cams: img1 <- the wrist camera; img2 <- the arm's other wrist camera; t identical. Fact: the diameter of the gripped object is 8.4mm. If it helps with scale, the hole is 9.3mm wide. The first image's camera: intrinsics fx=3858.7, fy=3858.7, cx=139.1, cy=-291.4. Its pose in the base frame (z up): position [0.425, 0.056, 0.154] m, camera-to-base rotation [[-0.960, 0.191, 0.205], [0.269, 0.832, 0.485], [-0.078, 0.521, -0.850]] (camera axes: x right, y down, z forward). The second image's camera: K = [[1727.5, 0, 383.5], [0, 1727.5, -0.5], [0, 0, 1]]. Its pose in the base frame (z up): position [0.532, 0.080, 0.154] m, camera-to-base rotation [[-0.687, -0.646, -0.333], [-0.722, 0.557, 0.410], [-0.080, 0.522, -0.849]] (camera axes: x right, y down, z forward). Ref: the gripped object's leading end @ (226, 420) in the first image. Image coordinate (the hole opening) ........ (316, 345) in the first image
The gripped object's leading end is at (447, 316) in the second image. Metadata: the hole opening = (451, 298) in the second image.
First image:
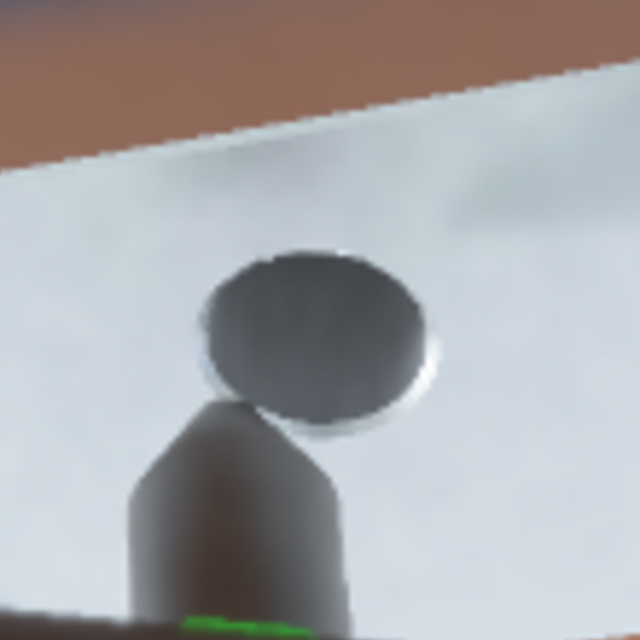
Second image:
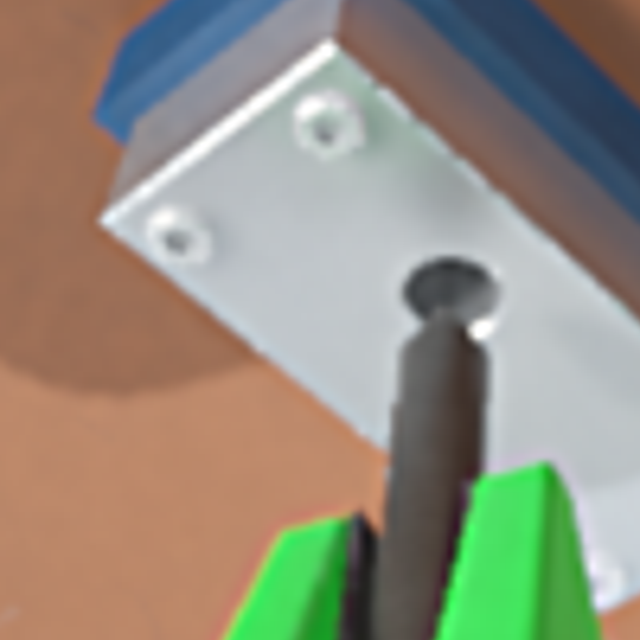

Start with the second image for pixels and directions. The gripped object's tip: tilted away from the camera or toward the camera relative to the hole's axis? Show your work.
If it were straight, the gripped object would be seen about 42° from end-on
It's seen about 49° from end-on
Its rear end leans 49 - 42 = 7° away from the camera, so its tip points toward the camera
Answer: toward

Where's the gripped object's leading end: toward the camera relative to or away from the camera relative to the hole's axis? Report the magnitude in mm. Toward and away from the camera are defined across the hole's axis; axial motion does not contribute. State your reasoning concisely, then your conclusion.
The second image: tip at (447, 316), hole at (451, 298)
The first image: tip at (226, 420), hole at (316, 345)
Let g be the gap along the axis, d the offset away from the second image's camera, and s the offset to the right in the second image
s ≈ -0.2 mm
In the second image it looks 1.6 mm out along the axis: 0.66 g + 0.75 d = 1.6
In the first image it looks -3.4 mm across the axis (right is positive): 0.88 d + 0.48 s = -3.4
Solving: g = 6.7 mm, d = -3.8 mm
Answer: toward, 3.8 mm
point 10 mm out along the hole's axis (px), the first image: (306, 513)
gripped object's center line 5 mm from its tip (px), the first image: (232, 513)
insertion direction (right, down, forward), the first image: [0.08, -0.52, 0.85]
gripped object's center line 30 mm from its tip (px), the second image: (426, 620)
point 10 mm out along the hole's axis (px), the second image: (446, 373)
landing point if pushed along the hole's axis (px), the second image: (451, 267)
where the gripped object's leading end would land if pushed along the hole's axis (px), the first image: (236, 311)
